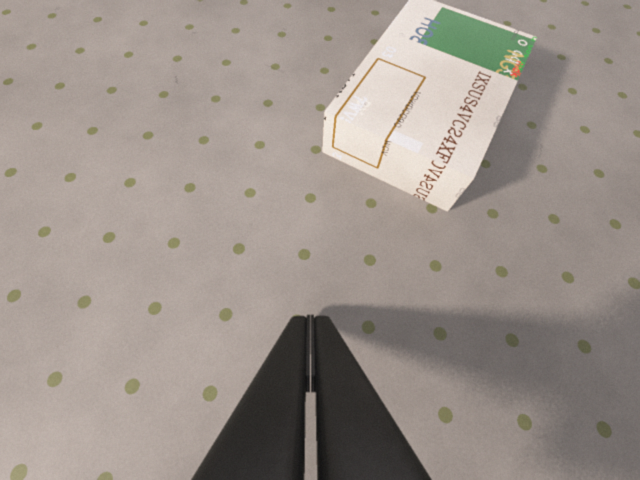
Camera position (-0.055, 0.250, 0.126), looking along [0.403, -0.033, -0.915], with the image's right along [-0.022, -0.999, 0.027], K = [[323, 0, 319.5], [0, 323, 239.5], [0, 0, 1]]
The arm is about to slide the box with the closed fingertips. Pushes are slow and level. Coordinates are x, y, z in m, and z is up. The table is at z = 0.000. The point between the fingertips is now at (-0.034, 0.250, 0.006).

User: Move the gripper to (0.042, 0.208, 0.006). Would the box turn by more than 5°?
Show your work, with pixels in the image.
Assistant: The push goes from (310, 321) to (398, 153).
In the image, it goes mostly up.
The center of mass is at (429, 94). Projected to the push's height, it's at (425, 105).
The push's line passes through the center of mass.
Pushing up, through the center of mass, slides it with almost no turn.
Answer: No.

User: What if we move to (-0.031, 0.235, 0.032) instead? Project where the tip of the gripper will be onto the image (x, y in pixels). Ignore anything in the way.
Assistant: (363, 296)

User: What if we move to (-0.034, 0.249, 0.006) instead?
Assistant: (314, 321)
